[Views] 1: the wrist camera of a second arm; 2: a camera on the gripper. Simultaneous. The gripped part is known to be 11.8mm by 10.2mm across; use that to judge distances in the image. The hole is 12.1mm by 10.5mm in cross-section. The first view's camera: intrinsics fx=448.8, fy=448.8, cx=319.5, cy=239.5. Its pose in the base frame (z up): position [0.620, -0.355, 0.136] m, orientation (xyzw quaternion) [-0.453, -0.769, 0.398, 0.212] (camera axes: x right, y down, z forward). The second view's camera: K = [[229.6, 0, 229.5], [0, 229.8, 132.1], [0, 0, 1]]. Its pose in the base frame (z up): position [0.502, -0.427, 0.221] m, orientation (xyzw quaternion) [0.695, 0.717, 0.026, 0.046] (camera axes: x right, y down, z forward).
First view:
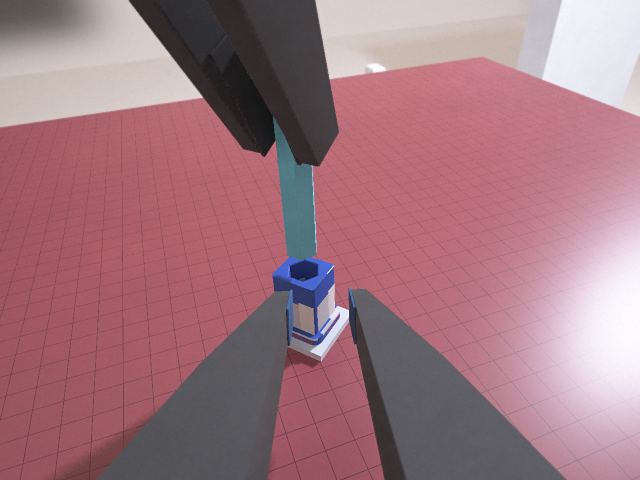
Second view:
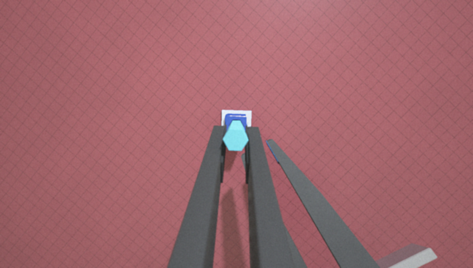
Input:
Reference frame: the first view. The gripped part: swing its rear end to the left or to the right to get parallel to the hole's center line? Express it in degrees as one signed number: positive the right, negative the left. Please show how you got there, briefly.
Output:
Tip at (302, 250)
30 mm back along its center line: (296, 175)
If it were straight, that would be at (296, 175)
The difference has a component of 0.2 px to the left
At about 3.16 px/mm, that's 0.2 / 3.16 = 0.1 mm
Its rear end leans asin(0.1 / 30) = 0° that way
=> 0

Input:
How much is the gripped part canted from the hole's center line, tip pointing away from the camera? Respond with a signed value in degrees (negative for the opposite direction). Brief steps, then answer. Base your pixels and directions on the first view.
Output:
If it were straight, the gripped part would be seen about 52° from end-on
It's seen about 52° from end-on
Its rear end leans 52 - 52 = 0°
=> 0

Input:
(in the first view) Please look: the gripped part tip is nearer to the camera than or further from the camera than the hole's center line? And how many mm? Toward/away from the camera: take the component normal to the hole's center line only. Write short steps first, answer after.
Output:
Tip at (302, 250), hole at (303, 270)
Gap along the axis ≈ 8.9 mm
Pushed straight in, it lands at (303, 269)
Its miss has a component of 0.1 px further from the camera
Scale that way ≈ 1.75 px/mm
Offset = 0.1 / 1.75 = 0.1 mm
=> 0.1 mm further
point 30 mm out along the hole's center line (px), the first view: (298, 200)
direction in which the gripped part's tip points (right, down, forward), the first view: [0.04, 0.81, 0.59]
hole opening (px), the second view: (236, 126)
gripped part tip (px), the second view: (236, 127)
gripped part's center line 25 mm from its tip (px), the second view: (236, 129)
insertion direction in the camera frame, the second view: [0.03, -0.10, 0.99]
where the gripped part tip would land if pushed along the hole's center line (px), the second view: (236, 126)
